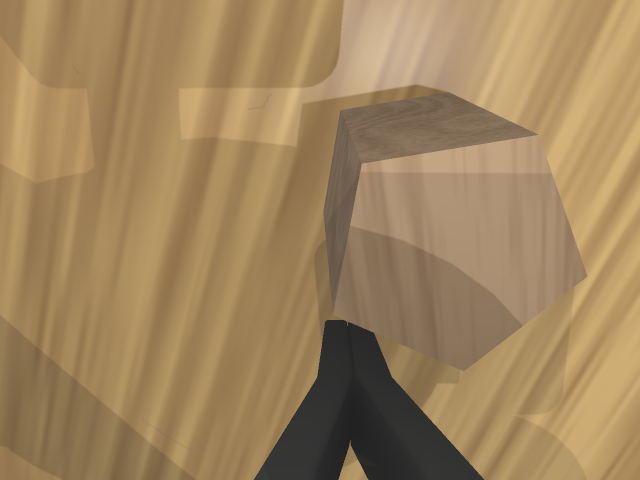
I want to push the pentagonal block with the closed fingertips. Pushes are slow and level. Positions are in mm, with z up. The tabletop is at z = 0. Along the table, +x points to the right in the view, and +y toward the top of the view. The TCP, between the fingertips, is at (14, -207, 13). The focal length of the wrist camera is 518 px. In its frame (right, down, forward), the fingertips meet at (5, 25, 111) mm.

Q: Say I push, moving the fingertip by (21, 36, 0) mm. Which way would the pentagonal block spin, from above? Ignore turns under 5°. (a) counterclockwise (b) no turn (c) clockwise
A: a
